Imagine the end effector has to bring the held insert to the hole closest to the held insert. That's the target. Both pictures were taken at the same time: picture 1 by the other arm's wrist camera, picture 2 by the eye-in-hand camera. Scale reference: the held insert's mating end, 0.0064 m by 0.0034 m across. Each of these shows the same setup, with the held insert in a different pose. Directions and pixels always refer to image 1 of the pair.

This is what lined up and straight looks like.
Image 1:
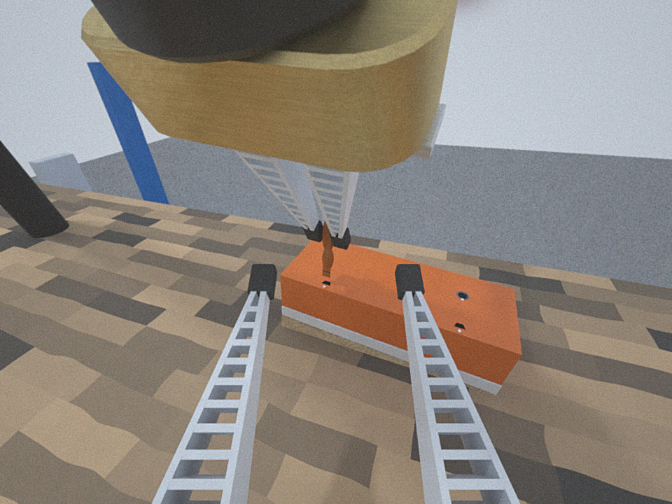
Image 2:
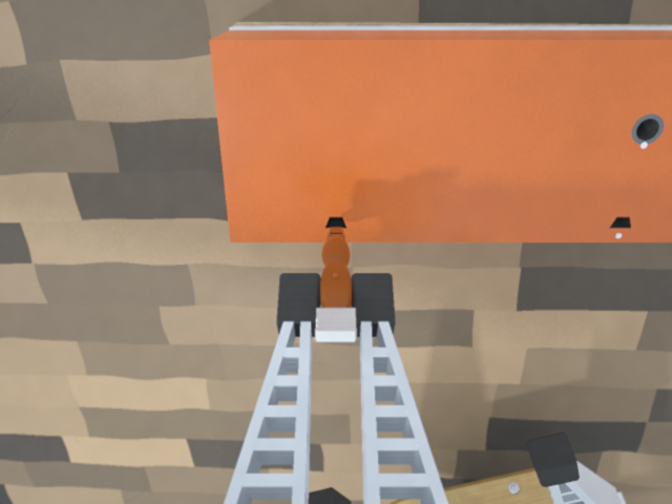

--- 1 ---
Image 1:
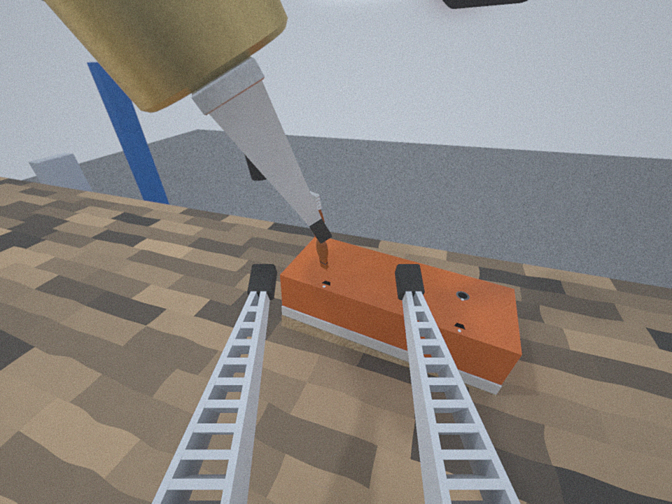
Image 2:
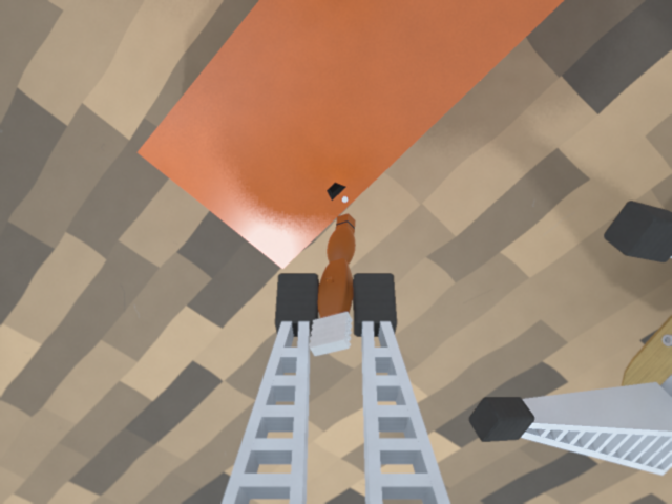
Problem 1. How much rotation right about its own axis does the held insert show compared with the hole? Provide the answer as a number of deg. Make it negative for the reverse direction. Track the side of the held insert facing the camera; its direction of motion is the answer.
-24
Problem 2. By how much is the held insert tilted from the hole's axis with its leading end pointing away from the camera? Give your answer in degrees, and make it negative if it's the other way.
-1
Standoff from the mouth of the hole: 18 mm

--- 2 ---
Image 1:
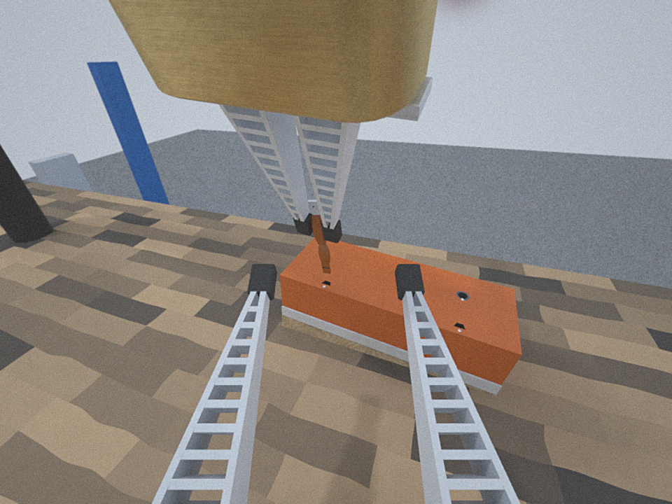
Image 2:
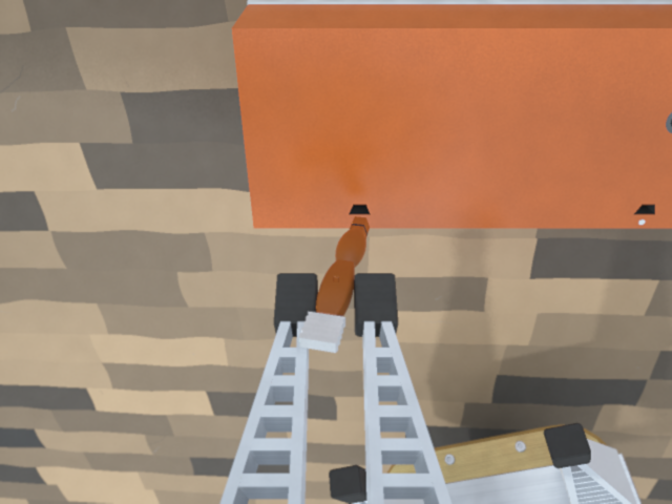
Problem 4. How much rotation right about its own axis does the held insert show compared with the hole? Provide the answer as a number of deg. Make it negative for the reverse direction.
0
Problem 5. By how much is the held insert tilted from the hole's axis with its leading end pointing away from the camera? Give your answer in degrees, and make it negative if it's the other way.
-5
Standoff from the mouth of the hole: 10 mm

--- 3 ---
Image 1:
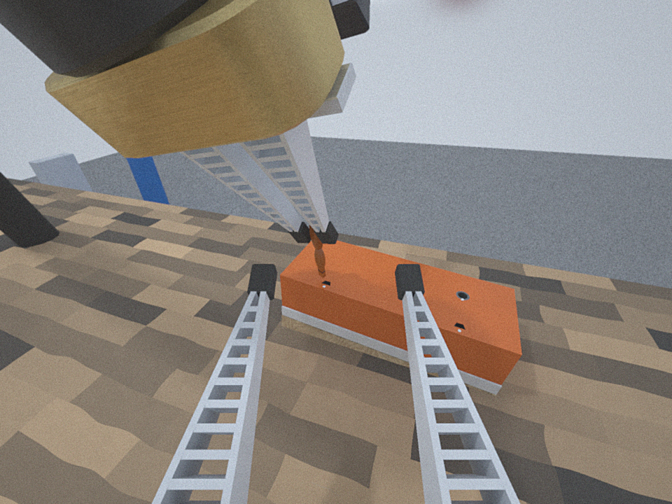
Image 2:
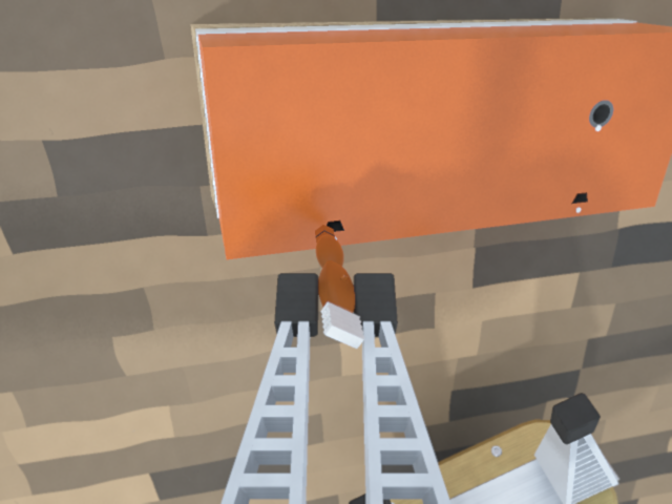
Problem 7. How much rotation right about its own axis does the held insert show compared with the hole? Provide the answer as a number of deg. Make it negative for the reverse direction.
-32
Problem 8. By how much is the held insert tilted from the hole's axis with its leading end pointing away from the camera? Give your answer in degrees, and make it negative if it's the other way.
-4
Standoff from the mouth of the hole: 5 mm
